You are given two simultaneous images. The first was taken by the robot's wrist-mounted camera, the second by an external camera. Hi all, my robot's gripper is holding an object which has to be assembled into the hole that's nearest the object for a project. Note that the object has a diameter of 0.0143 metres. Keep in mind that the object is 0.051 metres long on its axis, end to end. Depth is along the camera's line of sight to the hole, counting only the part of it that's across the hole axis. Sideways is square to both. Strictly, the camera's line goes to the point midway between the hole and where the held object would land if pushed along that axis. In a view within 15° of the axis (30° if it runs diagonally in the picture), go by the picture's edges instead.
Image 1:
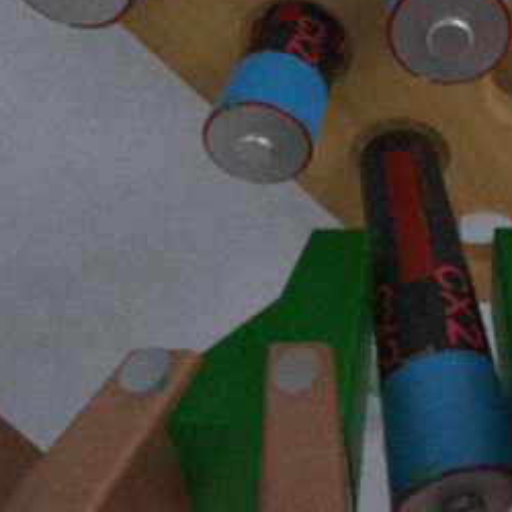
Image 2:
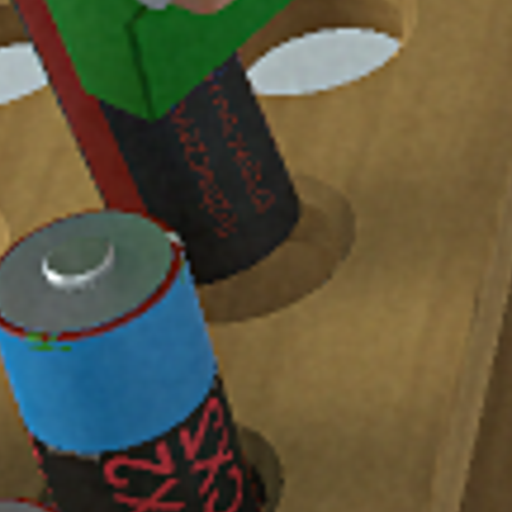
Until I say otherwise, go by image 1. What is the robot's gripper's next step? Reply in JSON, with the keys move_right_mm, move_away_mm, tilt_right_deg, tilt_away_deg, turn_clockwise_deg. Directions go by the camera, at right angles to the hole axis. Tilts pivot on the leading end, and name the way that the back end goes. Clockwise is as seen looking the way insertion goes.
{"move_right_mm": 0.3, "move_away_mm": 1.9, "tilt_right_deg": -10, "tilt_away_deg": 2, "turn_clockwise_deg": 0}
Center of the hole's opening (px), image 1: (399, 157)
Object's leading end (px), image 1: (397, 158)
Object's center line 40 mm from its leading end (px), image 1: (441, 397)
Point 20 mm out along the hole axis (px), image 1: (394, 249)
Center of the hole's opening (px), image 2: (240, 246)
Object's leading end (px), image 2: (218, 237)
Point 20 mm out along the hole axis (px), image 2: (185, 55)
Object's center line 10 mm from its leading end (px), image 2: (175, 138)
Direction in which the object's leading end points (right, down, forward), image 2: [0.23, 0.84, 0.49]
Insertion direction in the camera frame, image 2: [0.08, 0.81, 0.58]
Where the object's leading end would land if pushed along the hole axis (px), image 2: (224, 259)
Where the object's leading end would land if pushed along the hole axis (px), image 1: (398, 149)
